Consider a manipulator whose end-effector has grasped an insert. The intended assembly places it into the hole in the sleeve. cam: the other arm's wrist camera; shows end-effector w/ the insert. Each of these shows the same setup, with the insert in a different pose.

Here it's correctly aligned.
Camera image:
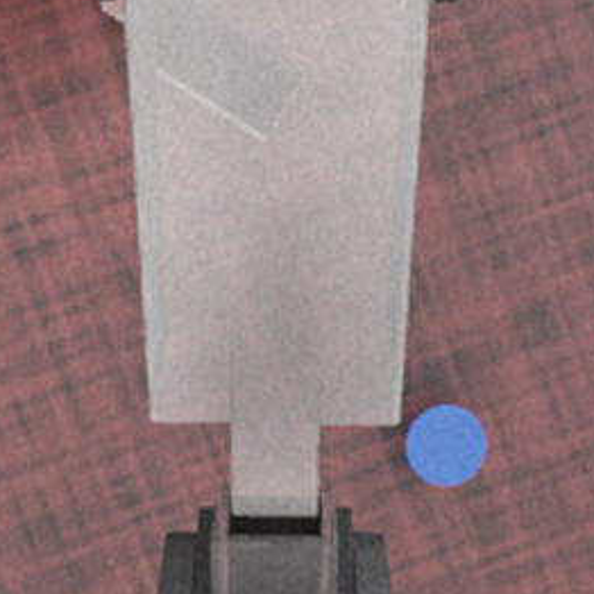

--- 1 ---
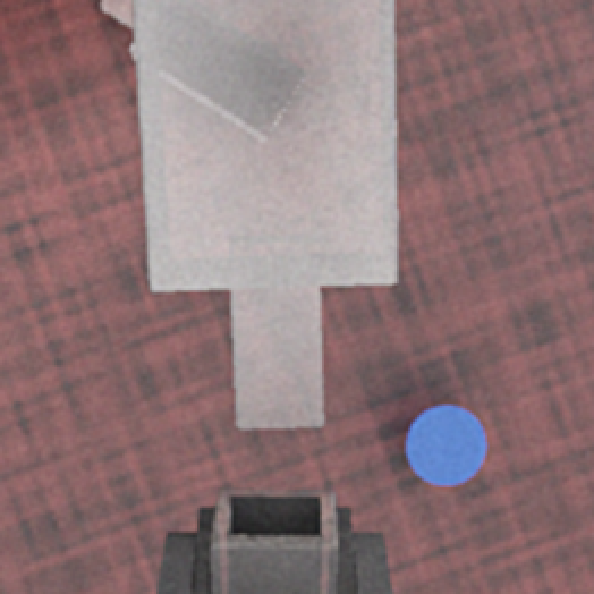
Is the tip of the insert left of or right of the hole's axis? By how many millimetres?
Right, 0.5 mm
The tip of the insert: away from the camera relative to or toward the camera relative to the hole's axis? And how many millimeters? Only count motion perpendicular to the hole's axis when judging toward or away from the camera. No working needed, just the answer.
Away, 1.4 mm
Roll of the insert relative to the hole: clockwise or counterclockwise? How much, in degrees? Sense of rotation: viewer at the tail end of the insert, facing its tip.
0 degrees
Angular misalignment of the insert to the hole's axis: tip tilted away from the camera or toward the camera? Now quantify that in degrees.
Toward, 15 degrees
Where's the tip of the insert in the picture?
(281, 420)
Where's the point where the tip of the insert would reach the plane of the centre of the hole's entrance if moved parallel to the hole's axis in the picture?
(280, 506)
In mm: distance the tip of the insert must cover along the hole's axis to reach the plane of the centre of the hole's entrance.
10.7 mm

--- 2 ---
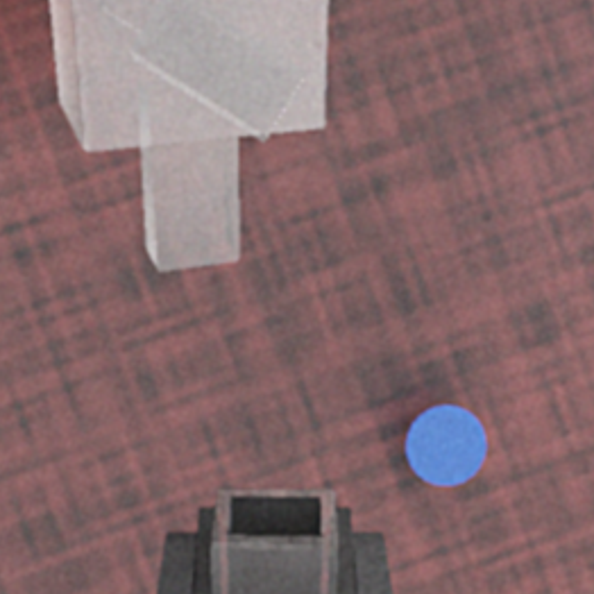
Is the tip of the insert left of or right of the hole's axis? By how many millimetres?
Left, 7.9 mm
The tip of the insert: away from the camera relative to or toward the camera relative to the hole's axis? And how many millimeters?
Away, 11.4 mm
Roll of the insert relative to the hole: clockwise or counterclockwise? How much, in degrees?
Counterclockwise, 19 degrees
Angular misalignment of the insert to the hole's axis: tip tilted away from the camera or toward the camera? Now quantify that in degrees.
0 degrees
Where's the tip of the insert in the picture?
(192, 256)
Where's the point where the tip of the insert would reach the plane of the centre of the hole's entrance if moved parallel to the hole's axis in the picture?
(199, 450)
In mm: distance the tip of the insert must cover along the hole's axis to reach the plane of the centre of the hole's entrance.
23.8 mm

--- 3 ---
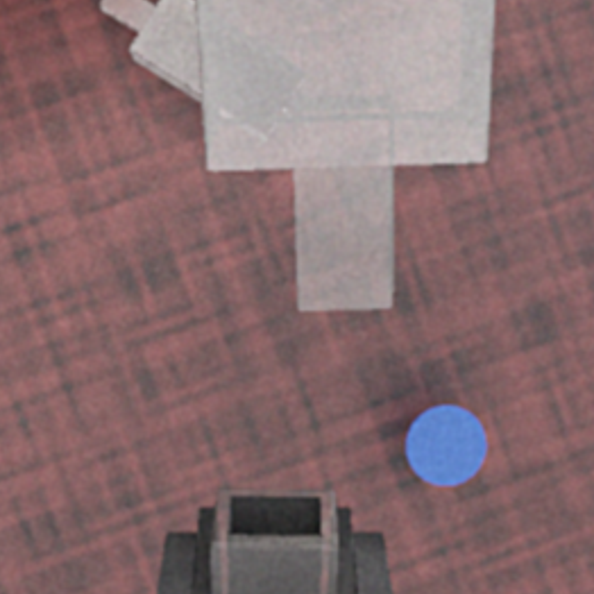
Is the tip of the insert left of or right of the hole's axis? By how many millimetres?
Right, 6.1 mm
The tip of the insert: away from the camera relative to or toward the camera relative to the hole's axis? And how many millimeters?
Away, 0.5 mm
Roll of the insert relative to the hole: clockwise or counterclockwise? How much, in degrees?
0 degrees
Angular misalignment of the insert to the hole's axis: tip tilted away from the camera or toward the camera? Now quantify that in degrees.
Toward, 3 degrees
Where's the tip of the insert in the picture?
(344, 298)
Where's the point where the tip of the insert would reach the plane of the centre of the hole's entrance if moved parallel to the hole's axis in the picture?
(335, 514)
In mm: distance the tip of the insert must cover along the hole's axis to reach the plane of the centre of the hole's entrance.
24.8 mm

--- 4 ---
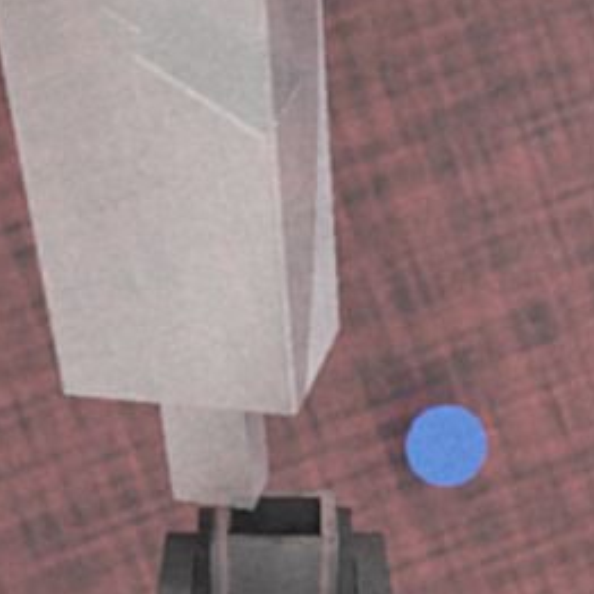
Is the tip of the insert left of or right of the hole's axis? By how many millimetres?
Left, 5.3 mm
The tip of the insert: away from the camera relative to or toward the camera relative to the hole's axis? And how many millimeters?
Toward, 0.4 mm
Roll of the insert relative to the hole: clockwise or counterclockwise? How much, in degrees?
Clockwise, 15 degrees
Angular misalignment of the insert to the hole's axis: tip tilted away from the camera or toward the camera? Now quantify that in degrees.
Toward, 2 degrees
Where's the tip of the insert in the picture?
(222, 489)
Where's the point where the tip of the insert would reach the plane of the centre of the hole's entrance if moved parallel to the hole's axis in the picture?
(222, 518)
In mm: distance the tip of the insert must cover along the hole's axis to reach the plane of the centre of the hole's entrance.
3.6 mm

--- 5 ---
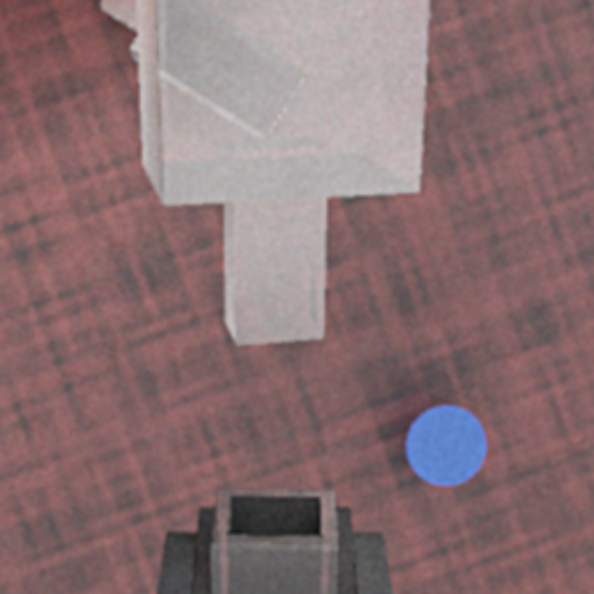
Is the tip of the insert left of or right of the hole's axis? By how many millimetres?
Left, 0.2 mm
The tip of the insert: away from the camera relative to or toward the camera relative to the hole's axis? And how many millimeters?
Away, 1.7 mm
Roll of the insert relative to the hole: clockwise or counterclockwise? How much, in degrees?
Counterclockwise, 14 degrees
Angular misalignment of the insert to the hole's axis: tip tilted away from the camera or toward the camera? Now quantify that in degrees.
Toward, 8 degrees
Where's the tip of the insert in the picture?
(274, 332)
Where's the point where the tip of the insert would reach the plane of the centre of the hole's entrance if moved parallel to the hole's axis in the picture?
(273, 504)
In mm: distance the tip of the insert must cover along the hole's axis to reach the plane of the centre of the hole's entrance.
20.3 mm

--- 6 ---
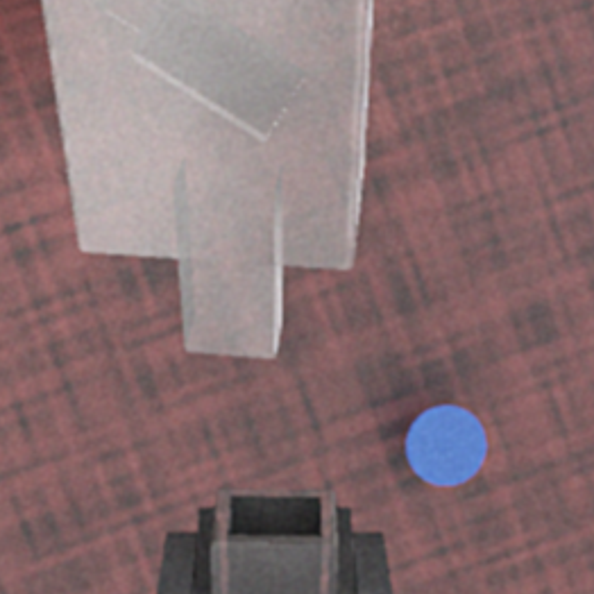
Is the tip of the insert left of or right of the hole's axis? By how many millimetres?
Left, 3.9 mm
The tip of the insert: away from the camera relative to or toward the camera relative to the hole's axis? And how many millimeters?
Away, 1.1 mm
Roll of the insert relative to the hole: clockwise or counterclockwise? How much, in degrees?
Clockwise, 6 degrees
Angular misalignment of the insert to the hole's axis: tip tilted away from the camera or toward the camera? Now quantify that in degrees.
Away, 11 degrees
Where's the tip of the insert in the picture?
(234, 338)
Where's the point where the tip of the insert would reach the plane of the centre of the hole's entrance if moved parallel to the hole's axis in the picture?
(237, 508)
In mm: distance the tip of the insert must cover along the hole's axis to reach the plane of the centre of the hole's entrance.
20.1 mm

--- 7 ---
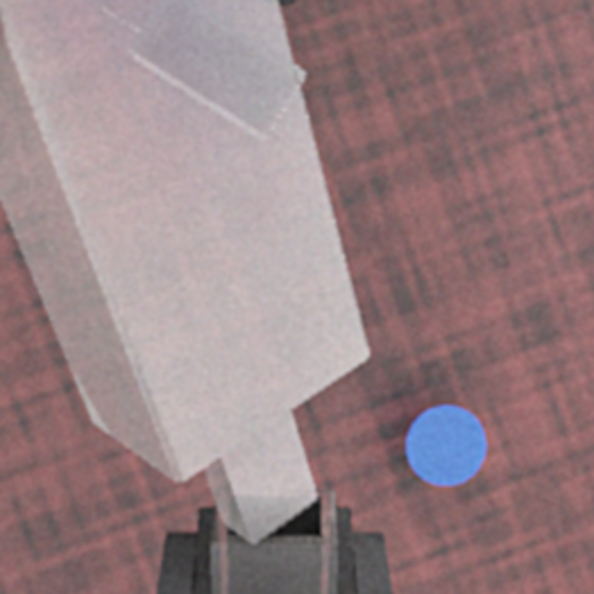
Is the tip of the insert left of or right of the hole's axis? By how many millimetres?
Left, 0.4 mm
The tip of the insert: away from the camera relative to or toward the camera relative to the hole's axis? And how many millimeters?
Toward, 1.8 mm
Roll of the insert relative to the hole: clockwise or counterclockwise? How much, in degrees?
Counterclockwise, 38 degrees
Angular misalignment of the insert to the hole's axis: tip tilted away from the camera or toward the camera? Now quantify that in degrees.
Toward, 1 degree
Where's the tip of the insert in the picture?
(271, 512)
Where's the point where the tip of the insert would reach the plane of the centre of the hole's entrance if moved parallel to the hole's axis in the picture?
(271, 527)
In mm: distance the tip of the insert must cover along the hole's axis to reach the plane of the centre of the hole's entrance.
1.9 mm
